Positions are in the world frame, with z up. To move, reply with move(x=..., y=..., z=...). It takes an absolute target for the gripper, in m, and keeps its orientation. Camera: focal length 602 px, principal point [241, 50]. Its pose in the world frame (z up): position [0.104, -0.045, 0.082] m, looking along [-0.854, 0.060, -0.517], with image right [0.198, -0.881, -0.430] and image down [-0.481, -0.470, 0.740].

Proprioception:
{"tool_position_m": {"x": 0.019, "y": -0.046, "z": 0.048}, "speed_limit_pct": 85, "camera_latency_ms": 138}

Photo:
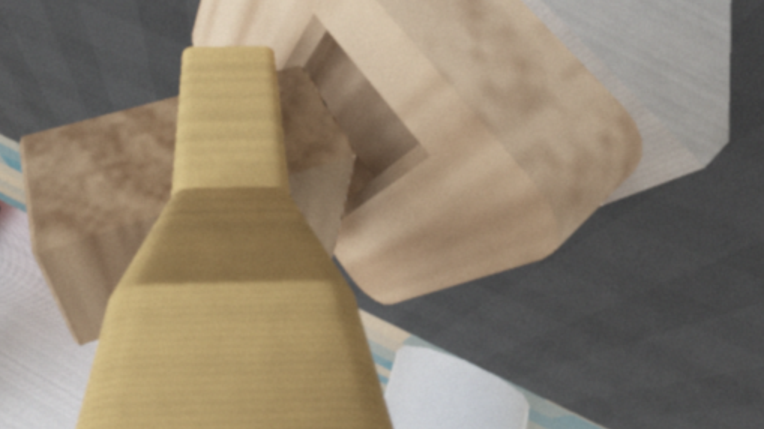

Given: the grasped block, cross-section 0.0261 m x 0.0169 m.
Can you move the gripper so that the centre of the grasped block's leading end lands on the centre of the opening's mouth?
move(x=0.021, y=-0.045, z=0.043)

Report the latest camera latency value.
138 ms

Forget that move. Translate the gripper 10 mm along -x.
move(x=0.009, y=-0.046, z=0.048)
